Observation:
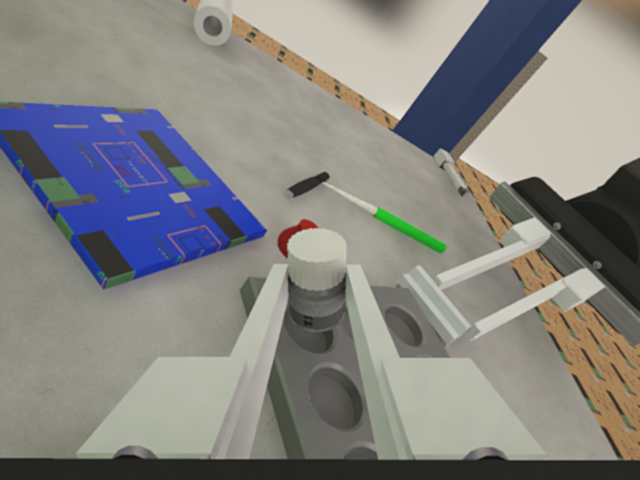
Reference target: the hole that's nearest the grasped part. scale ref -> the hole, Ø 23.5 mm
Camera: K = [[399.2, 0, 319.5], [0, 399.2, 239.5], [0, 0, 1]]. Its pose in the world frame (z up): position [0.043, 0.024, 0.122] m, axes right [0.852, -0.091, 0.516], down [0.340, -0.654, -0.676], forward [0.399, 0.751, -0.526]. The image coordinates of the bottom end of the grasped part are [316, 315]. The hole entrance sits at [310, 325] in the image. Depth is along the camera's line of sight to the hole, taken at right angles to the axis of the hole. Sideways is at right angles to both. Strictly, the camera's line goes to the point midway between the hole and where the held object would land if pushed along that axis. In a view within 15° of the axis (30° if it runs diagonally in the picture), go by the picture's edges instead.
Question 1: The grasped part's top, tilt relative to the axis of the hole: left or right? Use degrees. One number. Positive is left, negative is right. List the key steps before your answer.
Lower end at [316, 315]
30 mm back along its center line: [316, 252]
If it were straight, that would be at [361, 264]
The difference has a component of 41.2 px left
At about 2.92 px/mm, that's 41.2 / 2.92 = 14.1 mm
Its top leans asin(14.1 / 30) = 28° that way, so its lower end points right
So: 28
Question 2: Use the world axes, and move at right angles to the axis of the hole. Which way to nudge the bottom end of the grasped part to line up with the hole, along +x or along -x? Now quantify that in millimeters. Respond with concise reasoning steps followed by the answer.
Move right ≈ 0.9 mm, along [0.81, -0.59, 0.00]
Move to the far side ≈ 4.9 mm, along [0.59, 0.81, 0.00]
x: 0.9 × 0.81 + 4.9 × 0.59 = 3.6 mm
So: +x, 3.6 mm
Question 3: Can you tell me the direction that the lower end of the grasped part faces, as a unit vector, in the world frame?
[0.50, -0.11, -0.86]
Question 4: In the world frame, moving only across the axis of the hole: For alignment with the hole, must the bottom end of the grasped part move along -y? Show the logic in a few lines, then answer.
Move right ≈ 0.9 mm, along [0.81, -0.59, 0.00]
Move to the far side ≈ 4.9 mm, along [0.59, 0.81, 0.00]
y: 0.9 × -0.59 + 4.9 × 0.81 = 3.4 mm
So: no
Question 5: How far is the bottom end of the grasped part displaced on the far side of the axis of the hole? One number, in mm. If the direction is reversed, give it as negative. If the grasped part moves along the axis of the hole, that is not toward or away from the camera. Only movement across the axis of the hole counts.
-4.9
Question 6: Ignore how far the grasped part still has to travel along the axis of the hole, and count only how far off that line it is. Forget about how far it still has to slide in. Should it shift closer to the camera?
No
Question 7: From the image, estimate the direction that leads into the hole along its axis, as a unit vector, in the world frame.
[0.00, 0.00, -1.00]
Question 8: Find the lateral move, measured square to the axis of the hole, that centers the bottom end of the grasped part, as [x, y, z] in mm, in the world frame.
[3.6, 3.4, 0.0]
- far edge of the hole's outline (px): [323, 311]
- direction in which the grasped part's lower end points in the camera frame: [0.00, 0.82, 0.57]
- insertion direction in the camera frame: [-0.52, 0.68, 0.53]
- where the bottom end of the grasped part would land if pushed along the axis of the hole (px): [303, 329]
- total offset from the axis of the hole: 4.9 mm
